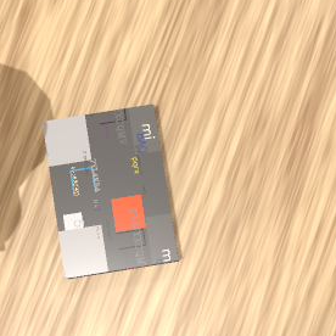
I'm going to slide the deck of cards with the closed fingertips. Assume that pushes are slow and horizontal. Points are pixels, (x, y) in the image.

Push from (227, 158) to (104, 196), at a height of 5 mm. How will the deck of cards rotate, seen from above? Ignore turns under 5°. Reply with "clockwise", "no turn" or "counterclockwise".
no turn

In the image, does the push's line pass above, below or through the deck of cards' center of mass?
Through it

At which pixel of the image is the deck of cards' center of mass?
(111, 191)
